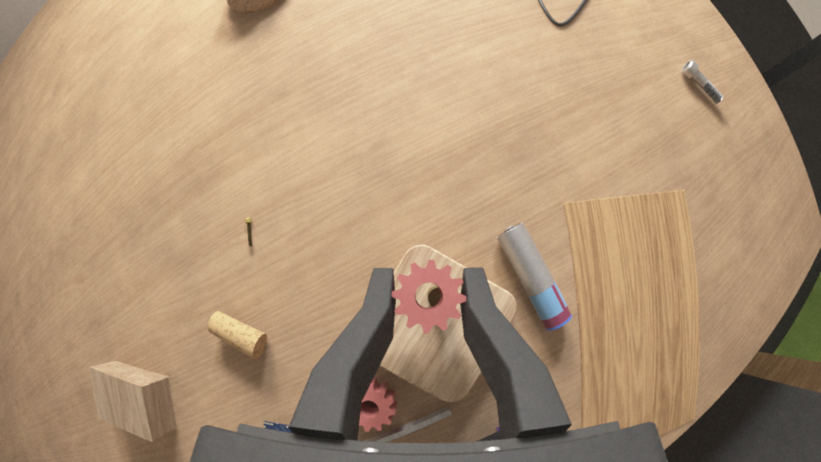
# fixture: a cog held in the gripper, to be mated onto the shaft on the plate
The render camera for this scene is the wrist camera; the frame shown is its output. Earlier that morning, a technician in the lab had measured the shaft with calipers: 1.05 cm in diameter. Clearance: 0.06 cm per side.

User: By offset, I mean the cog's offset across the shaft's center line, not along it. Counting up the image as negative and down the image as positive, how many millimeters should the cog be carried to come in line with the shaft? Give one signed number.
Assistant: +1.9 mm

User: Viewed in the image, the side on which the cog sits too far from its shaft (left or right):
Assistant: Left
